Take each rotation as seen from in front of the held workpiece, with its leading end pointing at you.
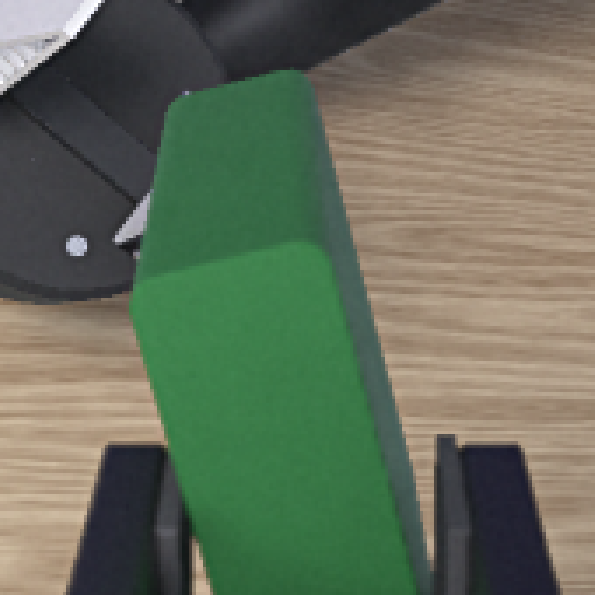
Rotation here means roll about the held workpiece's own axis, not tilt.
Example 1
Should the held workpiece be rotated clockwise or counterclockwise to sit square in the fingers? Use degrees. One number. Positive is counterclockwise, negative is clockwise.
+14
